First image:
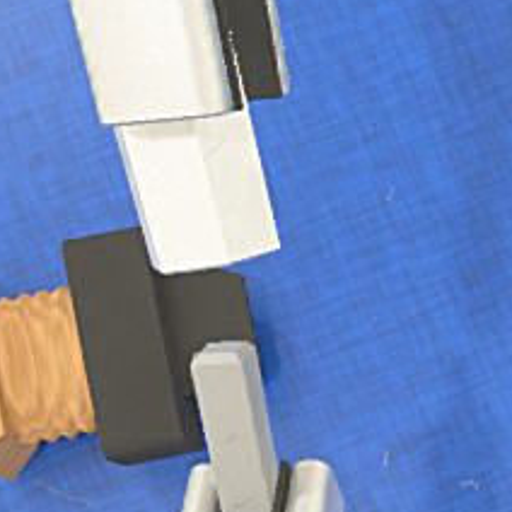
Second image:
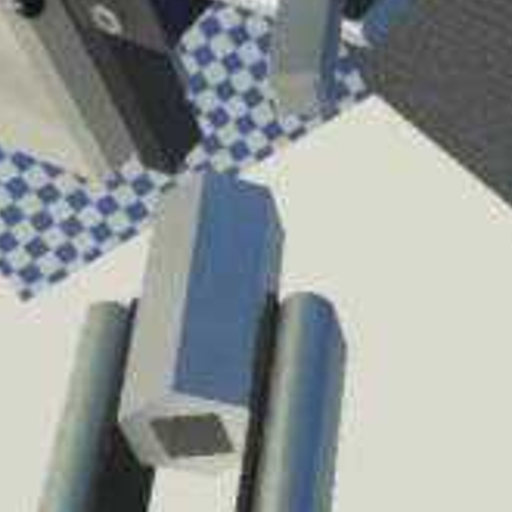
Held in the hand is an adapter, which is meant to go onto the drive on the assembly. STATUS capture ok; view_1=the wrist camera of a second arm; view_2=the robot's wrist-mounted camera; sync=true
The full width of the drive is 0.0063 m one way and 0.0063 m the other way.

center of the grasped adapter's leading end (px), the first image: [216, 260]
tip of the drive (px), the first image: [221, 347]
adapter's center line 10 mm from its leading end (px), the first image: [191, 161]
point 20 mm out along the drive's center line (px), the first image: [186, 172]
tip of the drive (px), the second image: [298, 101]
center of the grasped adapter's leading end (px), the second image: [222, 213]
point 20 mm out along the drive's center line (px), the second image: [279, 241]
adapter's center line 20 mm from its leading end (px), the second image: [204, 353]
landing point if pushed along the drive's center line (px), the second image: [236, 133]
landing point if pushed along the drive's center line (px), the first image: [237, 368]

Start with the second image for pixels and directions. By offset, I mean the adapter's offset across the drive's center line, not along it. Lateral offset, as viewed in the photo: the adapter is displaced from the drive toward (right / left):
Left

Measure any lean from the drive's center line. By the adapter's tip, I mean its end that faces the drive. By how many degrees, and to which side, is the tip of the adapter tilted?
2° to the left

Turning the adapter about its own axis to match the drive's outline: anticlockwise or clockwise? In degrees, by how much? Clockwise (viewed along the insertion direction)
1° anticlockwise

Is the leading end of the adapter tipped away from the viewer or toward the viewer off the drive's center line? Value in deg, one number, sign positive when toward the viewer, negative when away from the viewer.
-6

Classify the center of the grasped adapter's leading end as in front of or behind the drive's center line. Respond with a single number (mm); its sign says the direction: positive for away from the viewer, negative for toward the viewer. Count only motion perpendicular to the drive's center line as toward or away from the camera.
7

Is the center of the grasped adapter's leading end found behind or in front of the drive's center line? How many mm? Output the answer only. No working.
7 mm behind

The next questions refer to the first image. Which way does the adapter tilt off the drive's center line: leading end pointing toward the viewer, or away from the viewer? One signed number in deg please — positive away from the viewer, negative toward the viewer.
-5

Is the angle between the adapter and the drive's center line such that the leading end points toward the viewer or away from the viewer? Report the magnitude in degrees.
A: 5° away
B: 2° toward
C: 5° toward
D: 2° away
C
